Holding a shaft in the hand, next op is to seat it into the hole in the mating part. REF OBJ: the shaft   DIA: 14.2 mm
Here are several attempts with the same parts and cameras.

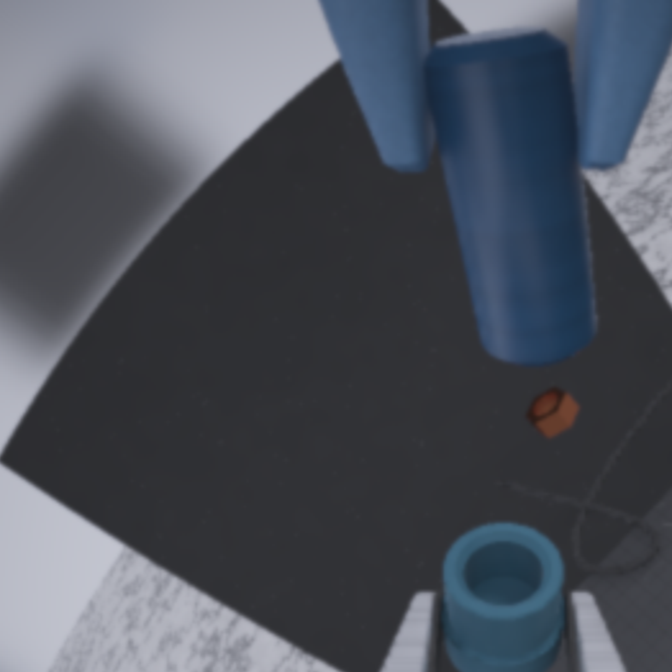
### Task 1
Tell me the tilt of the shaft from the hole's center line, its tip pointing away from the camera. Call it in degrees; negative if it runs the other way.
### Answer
0
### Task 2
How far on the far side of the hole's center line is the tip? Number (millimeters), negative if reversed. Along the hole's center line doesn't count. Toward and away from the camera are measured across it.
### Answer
-0.3
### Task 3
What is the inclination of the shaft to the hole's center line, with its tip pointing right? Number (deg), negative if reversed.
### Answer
9
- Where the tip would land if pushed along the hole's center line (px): [528, 569]

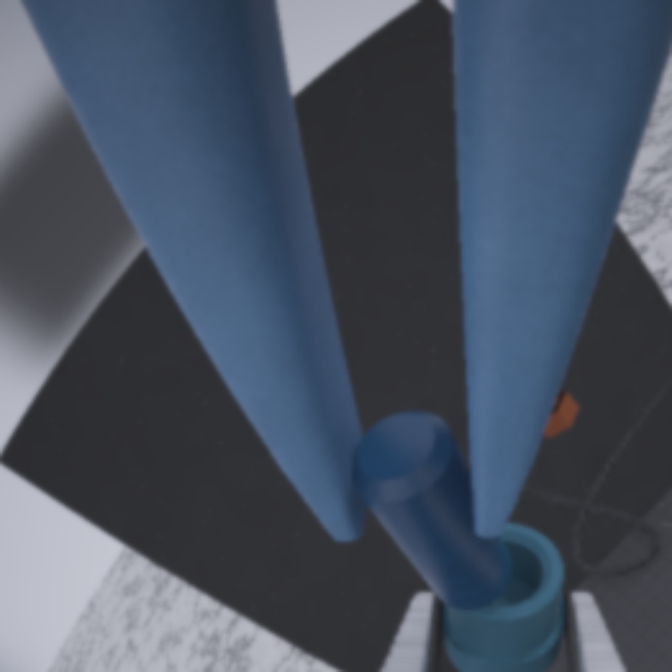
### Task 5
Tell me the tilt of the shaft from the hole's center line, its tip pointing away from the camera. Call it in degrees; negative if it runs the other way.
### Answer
10
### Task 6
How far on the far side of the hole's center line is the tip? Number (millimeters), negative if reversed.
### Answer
-3.0
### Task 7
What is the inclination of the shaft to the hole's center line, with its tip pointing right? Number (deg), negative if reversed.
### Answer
13
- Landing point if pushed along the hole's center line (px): [474, 582]

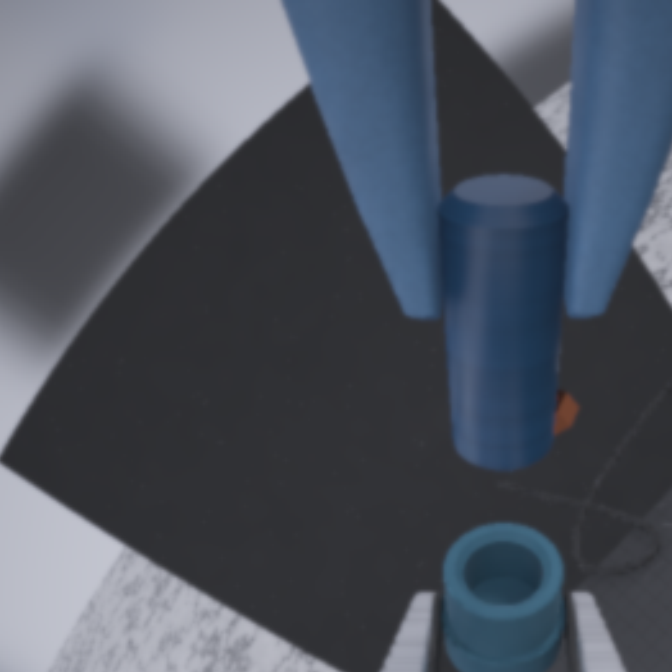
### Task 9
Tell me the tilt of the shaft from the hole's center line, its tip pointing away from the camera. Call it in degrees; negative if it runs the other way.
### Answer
0
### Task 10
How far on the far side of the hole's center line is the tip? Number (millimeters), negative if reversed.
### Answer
0.0
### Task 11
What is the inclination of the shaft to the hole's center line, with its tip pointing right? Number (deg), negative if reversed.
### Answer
0
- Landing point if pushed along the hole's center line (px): [503, 567]

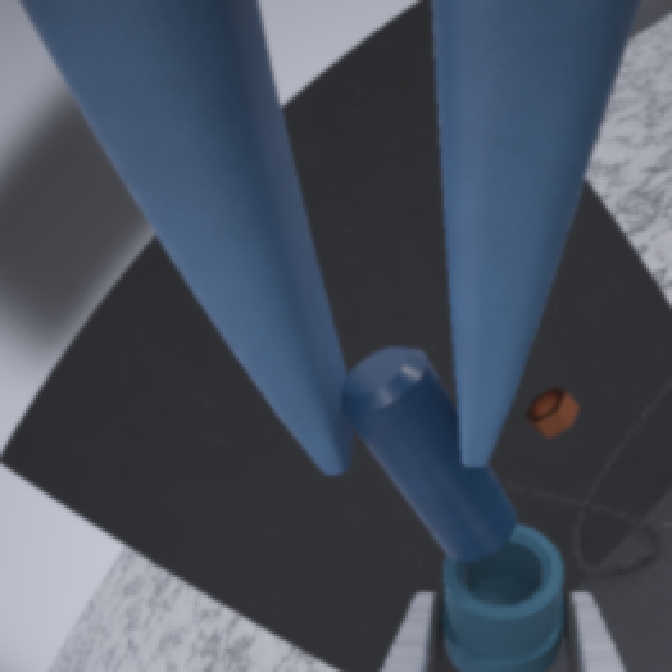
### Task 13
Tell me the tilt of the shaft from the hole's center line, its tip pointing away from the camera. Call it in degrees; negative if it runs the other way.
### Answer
-2
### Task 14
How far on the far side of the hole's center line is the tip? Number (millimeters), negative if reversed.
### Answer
4.1
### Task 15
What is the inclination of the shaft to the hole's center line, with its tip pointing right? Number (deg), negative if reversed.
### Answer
22
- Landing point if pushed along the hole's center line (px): [483, 550]

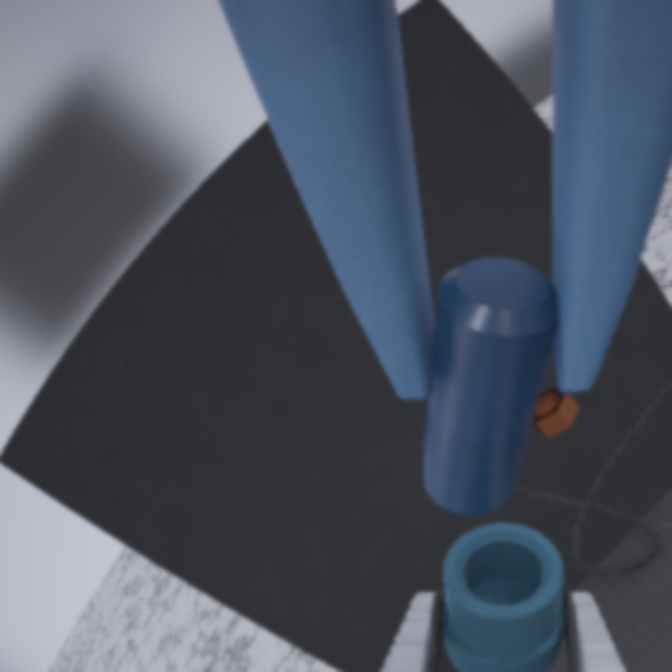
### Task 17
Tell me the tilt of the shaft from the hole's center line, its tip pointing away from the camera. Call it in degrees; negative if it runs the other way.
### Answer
8
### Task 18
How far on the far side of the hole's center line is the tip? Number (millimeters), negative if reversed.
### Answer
1.4
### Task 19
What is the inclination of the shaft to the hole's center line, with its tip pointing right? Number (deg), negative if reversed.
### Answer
-8
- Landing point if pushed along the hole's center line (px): [472, 562]

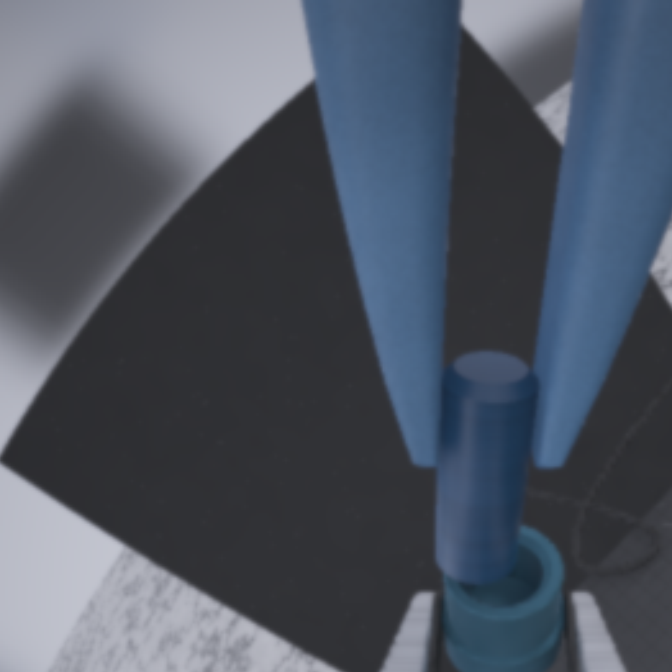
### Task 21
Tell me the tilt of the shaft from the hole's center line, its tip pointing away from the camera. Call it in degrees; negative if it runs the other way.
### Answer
-9
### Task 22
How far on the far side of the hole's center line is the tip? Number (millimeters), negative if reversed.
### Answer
0.3
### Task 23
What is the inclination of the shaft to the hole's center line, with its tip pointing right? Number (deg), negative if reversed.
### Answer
-5
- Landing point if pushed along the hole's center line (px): [475, 567]

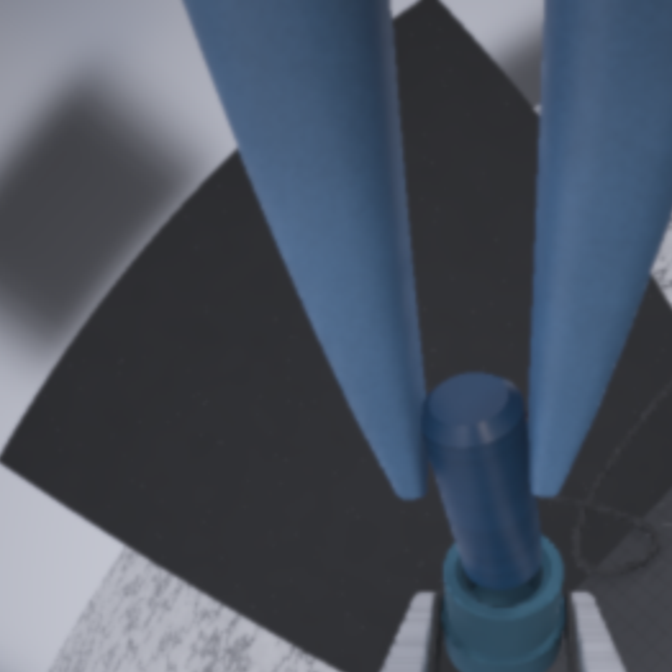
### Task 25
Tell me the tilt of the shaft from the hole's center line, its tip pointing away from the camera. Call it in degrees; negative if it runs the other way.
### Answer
4
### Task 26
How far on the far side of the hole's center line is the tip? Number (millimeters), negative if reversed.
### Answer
0.0
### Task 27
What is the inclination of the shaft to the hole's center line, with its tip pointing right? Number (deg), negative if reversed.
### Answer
7
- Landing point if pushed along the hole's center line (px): [503, 567]

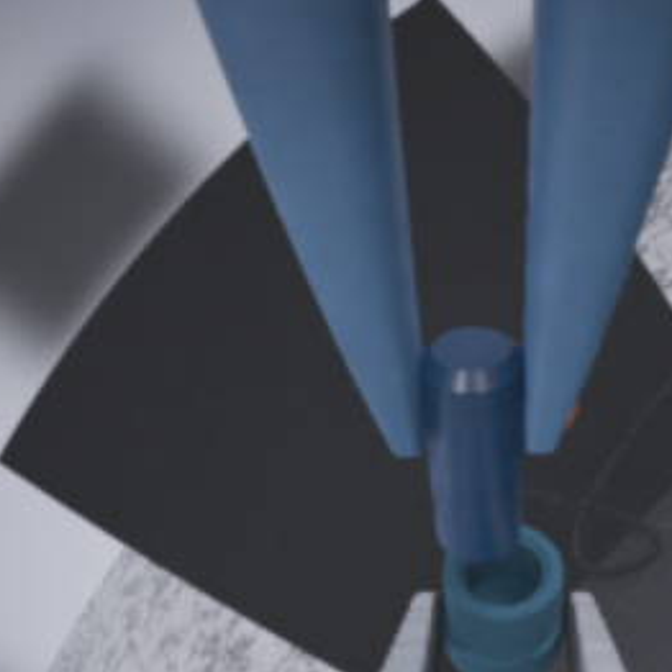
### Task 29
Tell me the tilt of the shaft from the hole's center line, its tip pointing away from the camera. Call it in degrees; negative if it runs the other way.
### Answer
0
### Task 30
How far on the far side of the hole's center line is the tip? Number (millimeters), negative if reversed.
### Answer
1.5
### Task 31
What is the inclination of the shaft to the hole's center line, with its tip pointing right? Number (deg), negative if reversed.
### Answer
0
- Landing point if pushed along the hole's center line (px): [480, 561]
